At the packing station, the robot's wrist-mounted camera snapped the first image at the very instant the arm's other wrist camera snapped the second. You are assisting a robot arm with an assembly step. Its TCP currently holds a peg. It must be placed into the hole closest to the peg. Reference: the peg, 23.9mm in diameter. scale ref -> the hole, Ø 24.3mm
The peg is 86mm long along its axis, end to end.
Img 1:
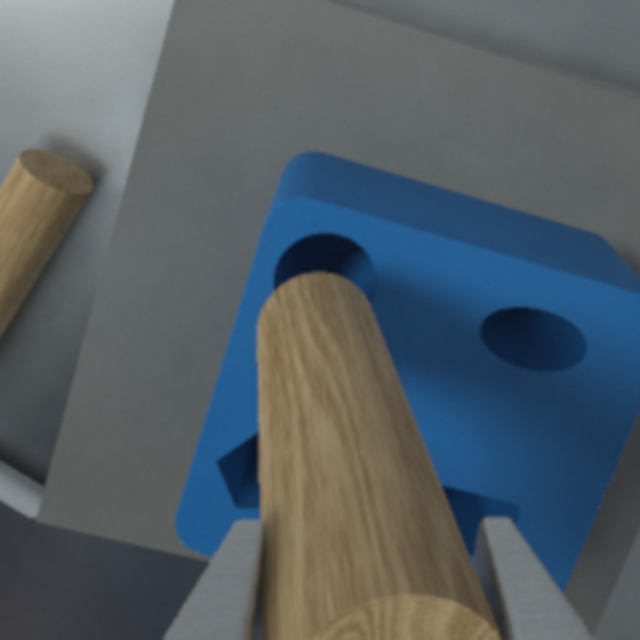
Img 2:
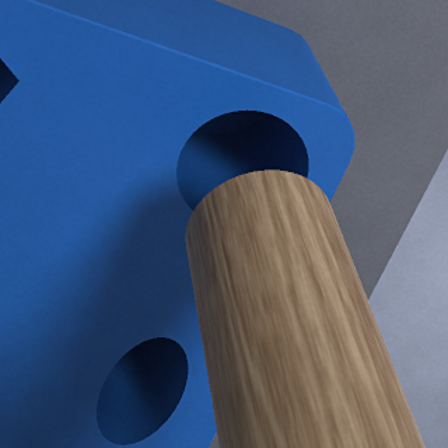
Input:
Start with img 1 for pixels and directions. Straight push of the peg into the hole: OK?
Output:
Not yet. Swing the peg's back end 7° left and 4° farther from the camera, pivoting on its leading end. Shift the peg 1 mm right. Then push it straight in.
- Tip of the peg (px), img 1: [316, 328]
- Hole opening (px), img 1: [325, 281]
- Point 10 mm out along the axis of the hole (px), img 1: [323, 300]
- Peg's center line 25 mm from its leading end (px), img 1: [328, 389]
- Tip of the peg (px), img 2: [261, 230]
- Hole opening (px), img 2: [243, 170]
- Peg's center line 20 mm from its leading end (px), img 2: [285, 318]
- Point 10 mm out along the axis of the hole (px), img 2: [250, 196]
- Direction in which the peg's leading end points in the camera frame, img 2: [-0.30, -0.53, 0.79]
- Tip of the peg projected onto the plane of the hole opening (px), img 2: [244, 166]
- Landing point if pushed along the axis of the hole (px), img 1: [321, 281]
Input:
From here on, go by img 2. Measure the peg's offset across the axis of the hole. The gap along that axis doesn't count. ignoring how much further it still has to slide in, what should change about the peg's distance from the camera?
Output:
make it farther
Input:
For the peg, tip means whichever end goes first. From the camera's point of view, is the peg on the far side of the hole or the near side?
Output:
The near side
